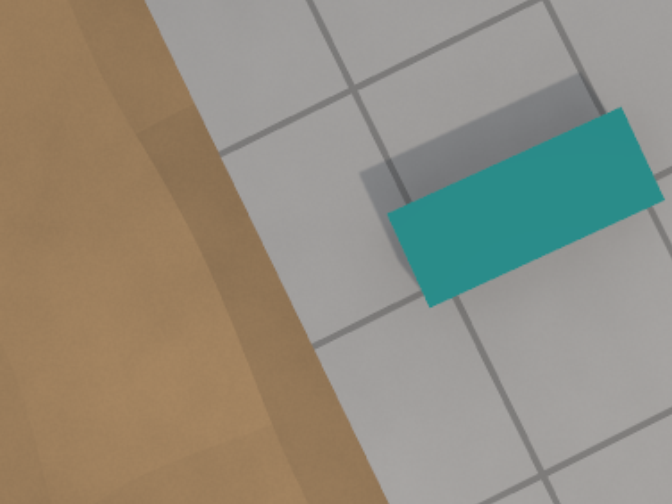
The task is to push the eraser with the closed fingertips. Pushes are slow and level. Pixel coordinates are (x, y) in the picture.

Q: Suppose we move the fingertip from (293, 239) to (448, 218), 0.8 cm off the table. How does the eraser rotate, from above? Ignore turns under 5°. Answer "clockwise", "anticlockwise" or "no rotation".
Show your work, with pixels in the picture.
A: In the picture, it goes mostly right.
The center of mass is at (523, 208).
The push's line passes through the center of mass.
Pushing right, through the center of mass, slides it with almost no turn.
Answer: no rotation
